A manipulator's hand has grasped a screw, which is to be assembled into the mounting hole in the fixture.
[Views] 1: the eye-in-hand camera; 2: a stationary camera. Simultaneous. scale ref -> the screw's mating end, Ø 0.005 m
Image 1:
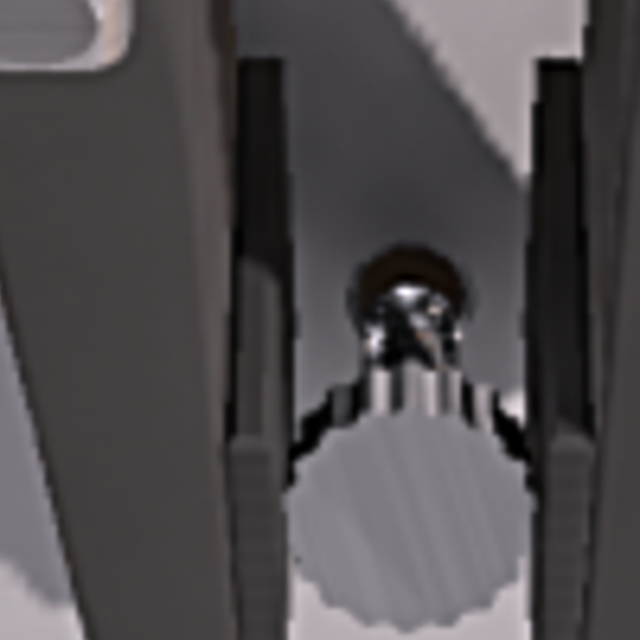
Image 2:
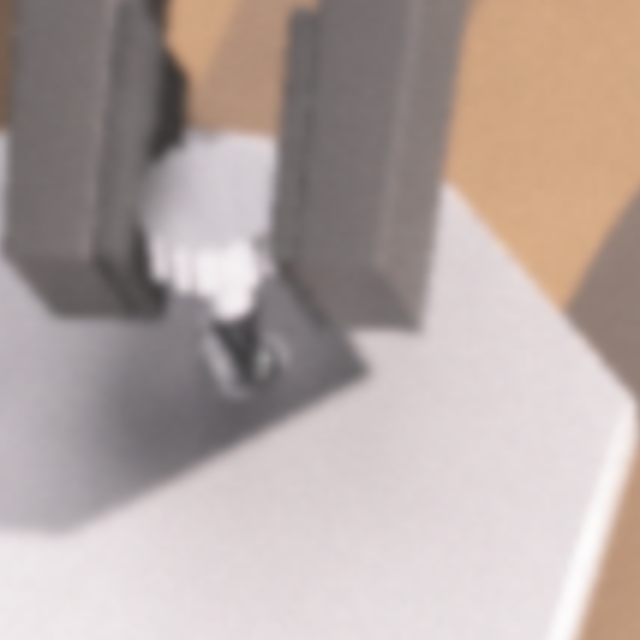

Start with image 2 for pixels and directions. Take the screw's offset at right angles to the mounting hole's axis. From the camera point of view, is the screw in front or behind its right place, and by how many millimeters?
In front, 1.4 mm
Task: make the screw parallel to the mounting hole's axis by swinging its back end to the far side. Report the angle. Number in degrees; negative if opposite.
0
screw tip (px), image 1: (409,328)
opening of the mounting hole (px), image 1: (411,300)
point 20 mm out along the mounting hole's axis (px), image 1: (411,483)
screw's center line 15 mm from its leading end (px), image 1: (409,463)
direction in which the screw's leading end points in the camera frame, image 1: [0.00, -0.48, 0.88]
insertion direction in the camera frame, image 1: [0.00, -0.48, 0.88]
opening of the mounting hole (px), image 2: (243,359)
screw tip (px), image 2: (238,373)
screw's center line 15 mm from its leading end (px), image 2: (218,247)
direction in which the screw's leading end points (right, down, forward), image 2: [0.04, 0.75, 0.66]
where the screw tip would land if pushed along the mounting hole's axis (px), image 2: (239,374)
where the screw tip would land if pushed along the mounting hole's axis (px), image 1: (409,326)
